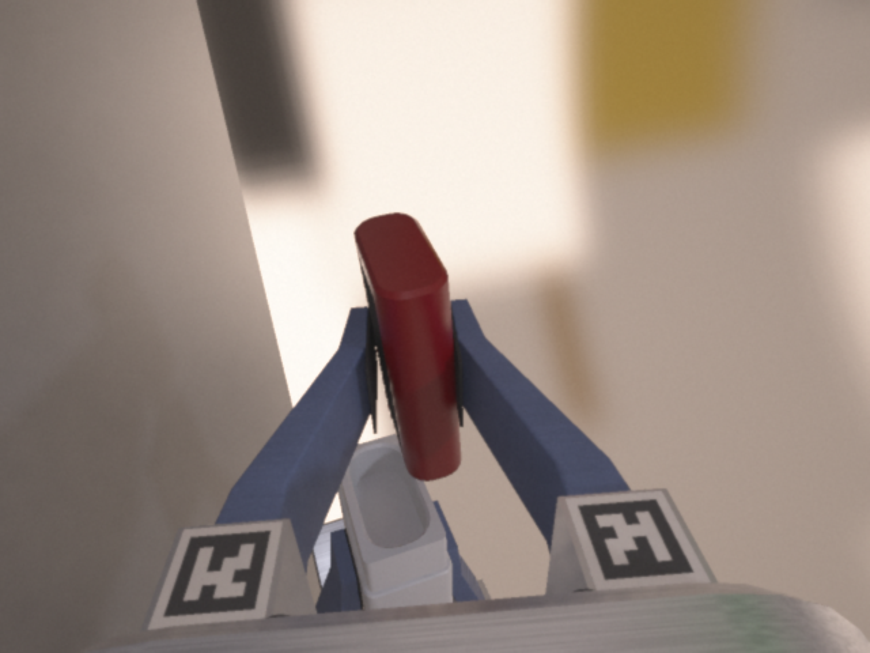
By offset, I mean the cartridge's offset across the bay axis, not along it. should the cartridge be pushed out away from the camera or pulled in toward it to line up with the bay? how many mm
pulled in toward the camera, 6 mm

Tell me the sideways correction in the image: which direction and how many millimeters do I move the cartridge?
Left, 13 mm

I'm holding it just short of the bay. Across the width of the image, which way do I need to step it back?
To the left.

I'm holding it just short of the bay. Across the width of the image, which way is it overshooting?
To the right.

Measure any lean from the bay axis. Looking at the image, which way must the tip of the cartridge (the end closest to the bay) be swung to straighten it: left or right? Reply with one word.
left

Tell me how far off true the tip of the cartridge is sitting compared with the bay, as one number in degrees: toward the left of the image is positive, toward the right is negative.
-3°

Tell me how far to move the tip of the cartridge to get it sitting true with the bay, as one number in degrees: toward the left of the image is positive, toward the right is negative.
3°

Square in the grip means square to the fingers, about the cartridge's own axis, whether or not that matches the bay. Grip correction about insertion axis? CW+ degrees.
+12°

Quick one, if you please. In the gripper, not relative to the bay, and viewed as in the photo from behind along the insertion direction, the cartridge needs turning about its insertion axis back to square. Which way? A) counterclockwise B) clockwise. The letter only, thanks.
B

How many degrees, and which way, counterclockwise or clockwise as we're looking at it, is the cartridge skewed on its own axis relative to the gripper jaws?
12 degrees counterclockwise

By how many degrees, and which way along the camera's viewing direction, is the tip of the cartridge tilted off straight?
5° away from the camera

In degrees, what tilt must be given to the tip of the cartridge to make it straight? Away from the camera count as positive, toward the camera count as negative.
-5°

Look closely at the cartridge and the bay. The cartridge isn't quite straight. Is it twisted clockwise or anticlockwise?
clockwise
